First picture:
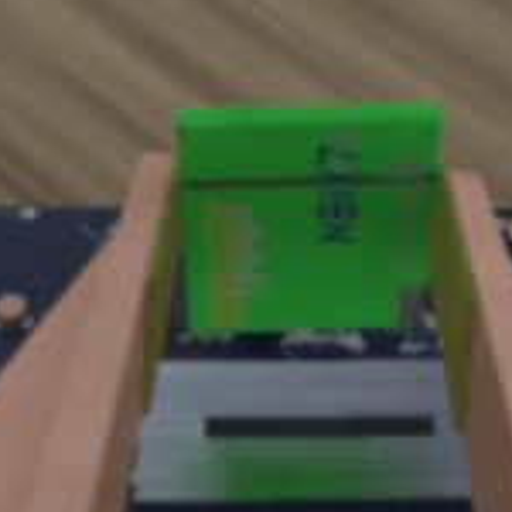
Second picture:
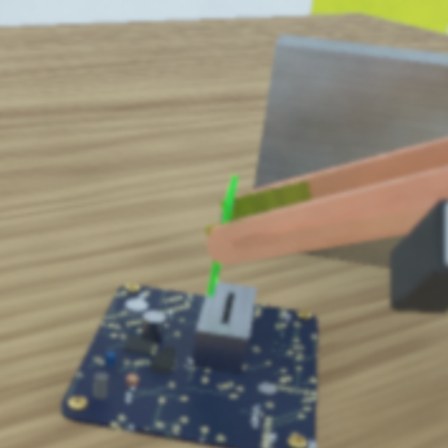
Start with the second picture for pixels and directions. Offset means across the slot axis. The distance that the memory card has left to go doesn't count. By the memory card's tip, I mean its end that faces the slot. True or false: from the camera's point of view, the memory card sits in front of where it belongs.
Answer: True
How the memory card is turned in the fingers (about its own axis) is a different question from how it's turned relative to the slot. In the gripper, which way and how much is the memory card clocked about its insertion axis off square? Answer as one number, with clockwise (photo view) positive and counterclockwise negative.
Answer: -4°
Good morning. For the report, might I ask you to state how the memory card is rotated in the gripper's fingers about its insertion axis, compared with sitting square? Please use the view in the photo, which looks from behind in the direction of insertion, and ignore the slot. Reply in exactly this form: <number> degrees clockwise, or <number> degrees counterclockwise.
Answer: 4 degrees counterclockwise
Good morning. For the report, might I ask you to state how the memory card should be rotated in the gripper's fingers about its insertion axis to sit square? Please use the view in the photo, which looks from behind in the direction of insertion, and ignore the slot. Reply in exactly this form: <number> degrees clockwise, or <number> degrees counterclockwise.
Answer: 4 degrees clockwise
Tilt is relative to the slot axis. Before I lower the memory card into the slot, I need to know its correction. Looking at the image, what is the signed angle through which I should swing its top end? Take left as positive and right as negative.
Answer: 2°
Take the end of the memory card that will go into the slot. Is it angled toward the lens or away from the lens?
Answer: Away from the lens
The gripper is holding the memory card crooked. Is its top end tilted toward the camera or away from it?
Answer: toward
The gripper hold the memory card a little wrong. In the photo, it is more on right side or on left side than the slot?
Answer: Left side
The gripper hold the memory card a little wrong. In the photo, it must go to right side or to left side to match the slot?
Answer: Right side
